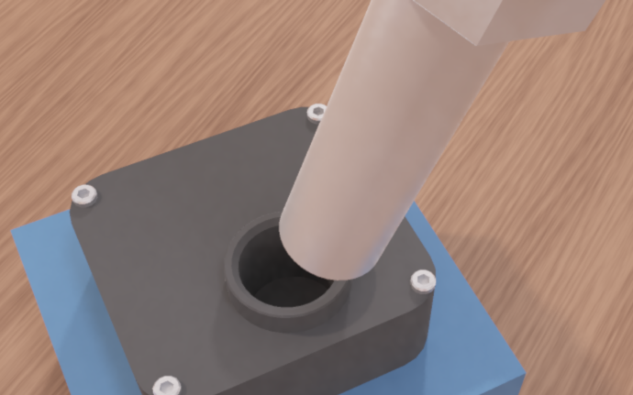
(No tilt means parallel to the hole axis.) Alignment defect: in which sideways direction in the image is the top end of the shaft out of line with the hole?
Right
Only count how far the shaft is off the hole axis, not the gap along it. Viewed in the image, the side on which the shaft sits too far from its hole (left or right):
Right
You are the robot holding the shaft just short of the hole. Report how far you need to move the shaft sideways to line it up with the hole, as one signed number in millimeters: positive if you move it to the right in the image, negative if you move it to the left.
-9.9 mm
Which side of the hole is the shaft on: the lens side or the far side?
the lens side
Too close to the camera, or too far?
Too close.
